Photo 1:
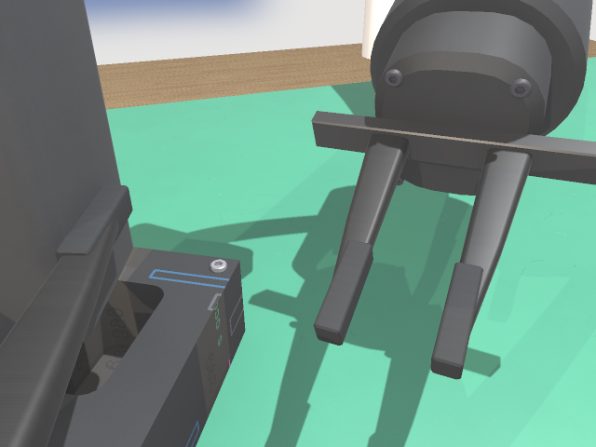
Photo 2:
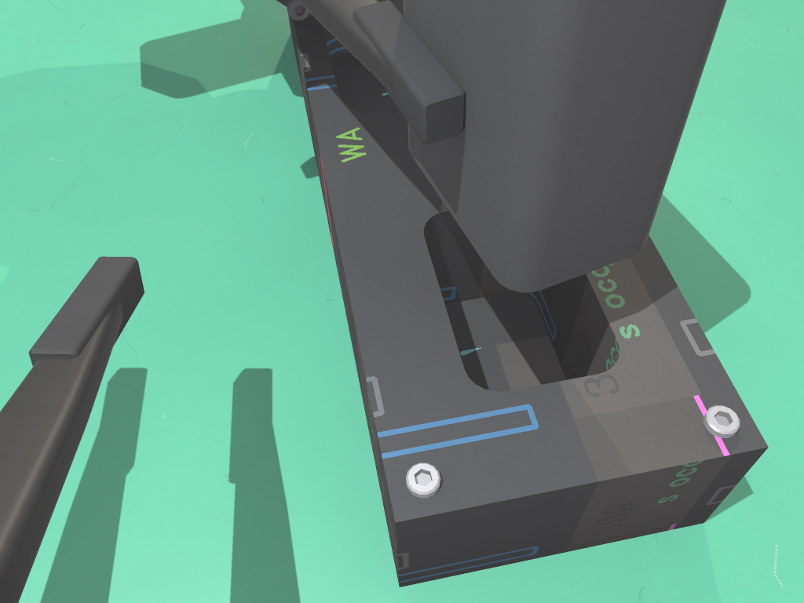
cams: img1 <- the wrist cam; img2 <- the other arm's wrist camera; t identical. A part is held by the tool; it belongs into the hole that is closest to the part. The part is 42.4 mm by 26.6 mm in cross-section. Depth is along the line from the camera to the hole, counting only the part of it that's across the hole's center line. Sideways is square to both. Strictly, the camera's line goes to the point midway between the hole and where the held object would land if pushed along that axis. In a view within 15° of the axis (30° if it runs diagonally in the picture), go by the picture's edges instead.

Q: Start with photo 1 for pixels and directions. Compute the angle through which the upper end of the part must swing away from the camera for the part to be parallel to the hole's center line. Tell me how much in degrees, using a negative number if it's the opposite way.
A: +1

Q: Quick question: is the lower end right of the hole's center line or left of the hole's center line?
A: Left

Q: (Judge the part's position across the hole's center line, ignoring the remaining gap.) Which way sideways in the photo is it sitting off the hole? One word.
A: left

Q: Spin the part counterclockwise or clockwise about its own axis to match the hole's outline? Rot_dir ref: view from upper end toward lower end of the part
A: Clockwise

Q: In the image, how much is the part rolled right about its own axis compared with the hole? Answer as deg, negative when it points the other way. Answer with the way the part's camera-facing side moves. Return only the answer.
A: +12

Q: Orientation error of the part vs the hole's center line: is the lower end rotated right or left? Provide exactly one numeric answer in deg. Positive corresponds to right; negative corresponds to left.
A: 0

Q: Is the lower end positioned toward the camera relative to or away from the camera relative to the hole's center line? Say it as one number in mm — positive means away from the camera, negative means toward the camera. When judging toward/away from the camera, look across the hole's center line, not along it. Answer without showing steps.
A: -4

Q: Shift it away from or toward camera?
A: Away
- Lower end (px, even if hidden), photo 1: (63, 288)
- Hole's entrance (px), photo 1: (91, 328)
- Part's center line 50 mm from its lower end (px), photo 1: (3, 96)
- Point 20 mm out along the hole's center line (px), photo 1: (75, 272)
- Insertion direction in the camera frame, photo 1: [0.00, 0.85, 0.52]
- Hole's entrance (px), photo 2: (514, 285)
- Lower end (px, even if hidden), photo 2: (519, 191)
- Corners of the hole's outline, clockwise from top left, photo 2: (417, 215), (548, 195), (630, 368), (472, 397)
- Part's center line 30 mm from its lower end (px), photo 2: (539, 30)
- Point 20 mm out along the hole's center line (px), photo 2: (528, 209)
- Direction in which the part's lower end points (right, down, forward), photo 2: [0.04, 0.61, 0.79]
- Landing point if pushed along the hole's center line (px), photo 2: (508, 264)
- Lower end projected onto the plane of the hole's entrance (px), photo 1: (80, 342)

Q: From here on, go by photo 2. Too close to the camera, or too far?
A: Too far.

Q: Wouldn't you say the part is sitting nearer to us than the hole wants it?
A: No

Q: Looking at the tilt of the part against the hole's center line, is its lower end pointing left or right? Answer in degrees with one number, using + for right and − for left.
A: +1
